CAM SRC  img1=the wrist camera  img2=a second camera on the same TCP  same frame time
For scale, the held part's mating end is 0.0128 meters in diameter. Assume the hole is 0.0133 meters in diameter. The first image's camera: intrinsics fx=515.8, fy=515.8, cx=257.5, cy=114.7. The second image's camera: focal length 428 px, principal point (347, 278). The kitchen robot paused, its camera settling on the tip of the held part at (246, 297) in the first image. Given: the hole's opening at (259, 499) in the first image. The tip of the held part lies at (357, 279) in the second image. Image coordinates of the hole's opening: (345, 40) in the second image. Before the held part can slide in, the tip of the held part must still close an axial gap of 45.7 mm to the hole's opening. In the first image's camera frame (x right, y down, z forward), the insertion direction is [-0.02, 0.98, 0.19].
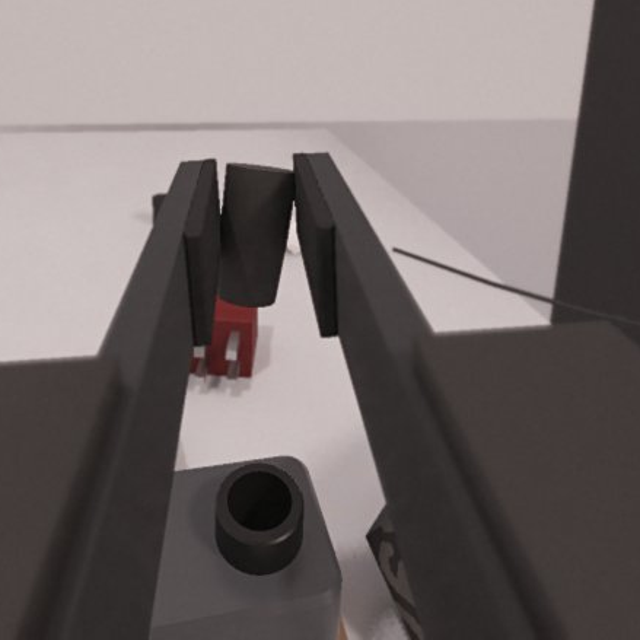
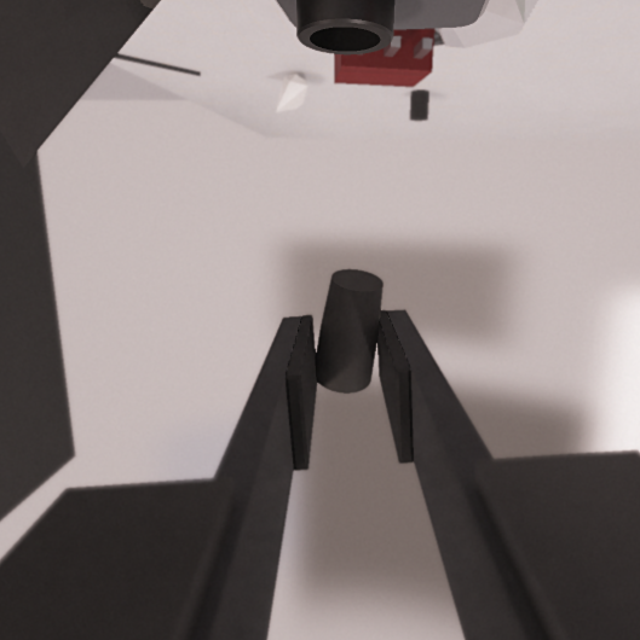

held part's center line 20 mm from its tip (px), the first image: (259, 189)
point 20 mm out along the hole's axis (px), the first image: (261, 414)
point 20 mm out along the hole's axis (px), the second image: (343, 150)
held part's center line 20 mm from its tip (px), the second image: (344, 359)
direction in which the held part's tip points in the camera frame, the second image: [0.13, -0.90, -0.41]
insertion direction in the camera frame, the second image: [0.02, -0.98, -0.20]
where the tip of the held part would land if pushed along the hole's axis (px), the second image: (362, 38)
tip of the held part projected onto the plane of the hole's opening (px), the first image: (243, 504)
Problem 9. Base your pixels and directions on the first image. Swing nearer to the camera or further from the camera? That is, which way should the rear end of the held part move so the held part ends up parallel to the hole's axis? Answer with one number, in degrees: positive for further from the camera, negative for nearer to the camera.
-13
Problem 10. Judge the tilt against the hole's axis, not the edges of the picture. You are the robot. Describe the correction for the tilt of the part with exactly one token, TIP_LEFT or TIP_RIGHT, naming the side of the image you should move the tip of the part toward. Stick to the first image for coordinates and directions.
TIP_RIGHT
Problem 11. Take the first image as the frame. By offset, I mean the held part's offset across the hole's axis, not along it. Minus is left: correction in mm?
3.2 mm
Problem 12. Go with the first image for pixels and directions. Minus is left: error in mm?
-3.2 mm
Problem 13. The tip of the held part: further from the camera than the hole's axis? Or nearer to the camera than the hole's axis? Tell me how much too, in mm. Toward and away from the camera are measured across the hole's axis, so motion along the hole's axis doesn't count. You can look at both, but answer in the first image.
nearer, 1.1 mm
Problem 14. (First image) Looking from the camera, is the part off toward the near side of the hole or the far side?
Near side
